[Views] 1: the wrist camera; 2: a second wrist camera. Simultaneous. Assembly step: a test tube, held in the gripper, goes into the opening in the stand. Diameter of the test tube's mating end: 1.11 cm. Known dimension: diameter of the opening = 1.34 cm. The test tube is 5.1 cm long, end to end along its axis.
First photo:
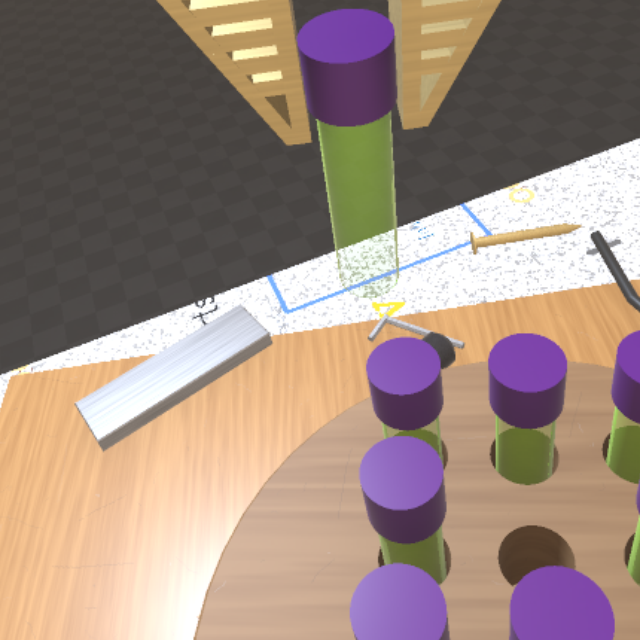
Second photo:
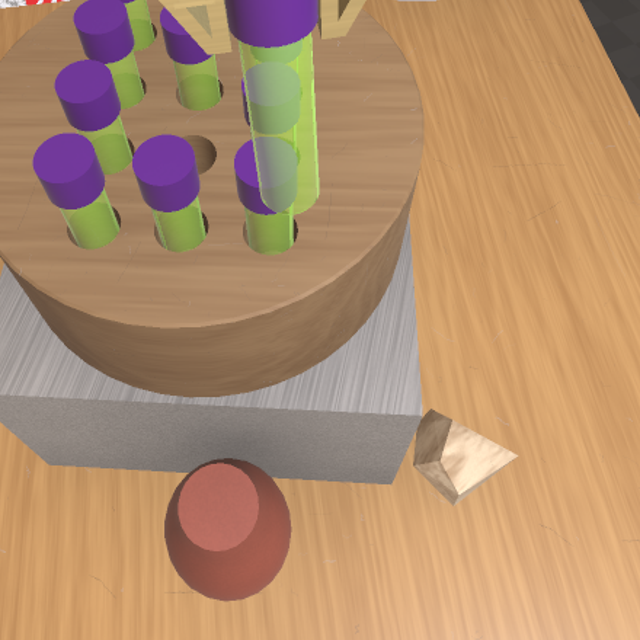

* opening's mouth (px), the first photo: (536, 560)
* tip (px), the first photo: (369, 277)
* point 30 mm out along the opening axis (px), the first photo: (542, 466)
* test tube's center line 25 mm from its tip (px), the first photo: (359, 178)
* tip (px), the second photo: (290, 193)
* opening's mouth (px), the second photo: (191, 155)
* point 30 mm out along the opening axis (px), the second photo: (175, 78)
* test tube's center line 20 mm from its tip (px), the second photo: (282, 118)
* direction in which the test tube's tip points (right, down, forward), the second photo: [0.10, 0.66, 0.74]
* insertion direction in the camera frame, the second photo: [0.06, 0.58, 0.81]
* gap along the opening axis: 37.9 mm
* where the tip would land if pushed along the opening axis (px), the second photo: (291, 282)
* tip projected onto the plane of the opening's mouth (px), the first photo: (389, 402)

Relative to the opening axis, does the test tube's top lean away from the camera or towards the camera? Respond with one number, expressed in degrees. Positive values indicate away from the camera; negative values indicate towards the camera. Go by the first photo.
-6

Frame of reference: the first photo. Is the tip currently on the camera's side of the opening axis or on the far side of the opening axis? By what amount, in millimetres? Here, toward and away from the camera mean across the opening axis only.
36.1 mm to the far side

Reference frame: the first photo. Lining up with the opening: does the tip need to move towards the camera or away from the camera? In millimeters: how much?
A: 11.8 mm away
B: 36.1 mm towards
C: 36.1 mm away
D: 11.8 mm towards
B
